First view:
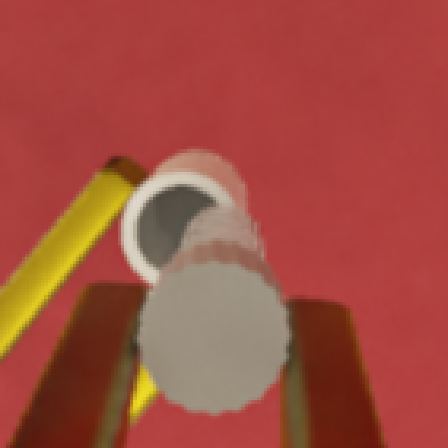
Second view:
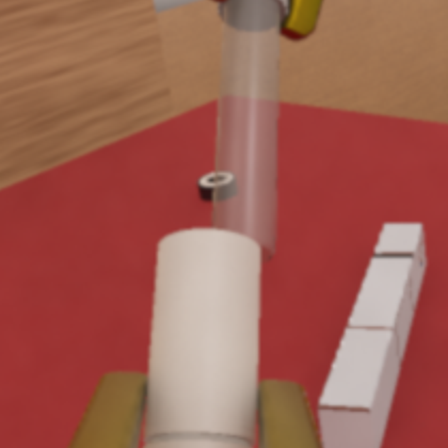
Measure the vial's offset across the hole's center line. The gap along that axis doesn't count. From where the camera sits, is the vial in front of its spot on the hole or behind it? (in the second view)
behind

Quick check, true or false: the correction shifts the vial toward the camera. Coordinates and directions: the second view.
True

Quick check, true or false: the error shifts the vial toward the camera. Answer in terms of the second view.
False

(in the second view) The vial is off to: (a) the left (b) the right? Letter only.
b

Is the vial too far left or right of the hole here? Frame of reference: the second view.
right

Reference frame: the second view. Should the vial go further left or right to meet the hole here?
left

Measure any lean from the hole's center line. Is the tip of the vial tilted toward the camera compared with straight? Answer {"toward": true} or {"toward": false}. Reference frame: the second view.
{"toward": true}
